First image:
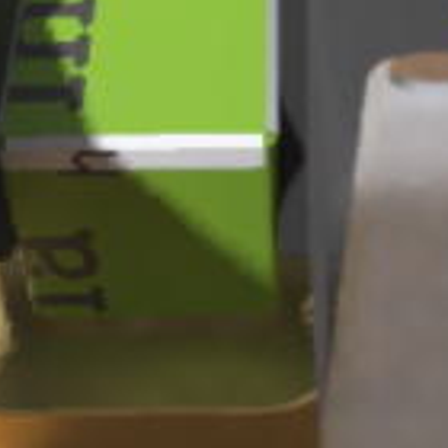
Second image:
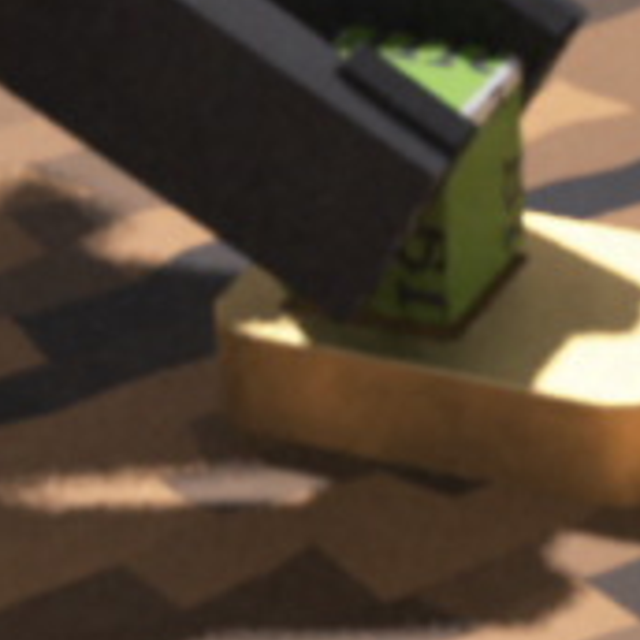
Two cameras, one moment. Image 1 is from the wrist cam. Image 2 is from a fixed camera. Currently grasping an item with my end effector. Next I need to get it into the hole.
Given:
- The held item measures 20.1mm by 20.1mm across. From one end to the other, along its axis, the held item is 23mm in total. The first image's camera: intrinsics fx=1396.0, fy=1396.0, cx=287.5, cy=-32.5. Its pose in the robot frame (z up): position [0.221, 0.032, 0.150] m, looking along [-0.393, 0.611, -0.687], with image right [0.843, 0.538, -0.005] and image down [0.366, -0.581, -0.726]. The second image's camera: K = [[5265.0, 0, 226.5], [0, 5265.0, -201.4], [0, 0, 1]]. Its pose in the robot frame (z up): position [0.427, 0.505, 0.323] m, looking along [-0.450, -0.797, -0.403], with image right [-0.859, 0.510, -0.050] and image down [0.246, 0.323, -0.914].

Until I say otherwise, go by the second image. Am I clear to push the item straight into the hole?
Yes. It's lined up and straight, so slide it straight in.
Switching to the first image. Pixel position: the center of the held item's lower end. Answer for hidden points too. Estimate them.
(163, 219)
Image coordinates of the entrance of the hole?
(163, 230)
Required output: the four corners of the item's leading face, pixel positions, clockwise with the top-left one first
(65, 136), (271, 133), (272, 311), (42, 315)
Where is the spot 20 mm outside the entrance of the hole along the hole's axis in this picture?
(146, 76)
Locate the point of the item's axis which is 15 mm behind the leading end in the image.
(150, 105)
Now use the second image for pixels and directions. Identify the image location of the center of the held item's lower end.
(403, 268)
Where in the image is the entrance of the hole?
(404, 281)
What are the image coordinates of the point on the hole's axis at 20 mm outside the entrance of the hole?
(397, 113)
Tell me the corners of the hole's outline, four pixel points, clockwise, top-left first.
(356, 221), (533, 254), (454, 345), (274, 309)
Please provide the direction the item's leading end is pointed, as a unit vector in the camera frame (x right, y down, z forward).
[0.05, 0.92, 0.40]
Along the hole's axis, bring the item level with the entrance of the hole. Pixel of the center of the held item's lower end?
(404, 282)
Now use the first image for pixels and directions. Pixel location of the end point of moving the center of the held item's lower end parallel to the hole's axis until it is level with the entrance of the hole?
(164, 230)
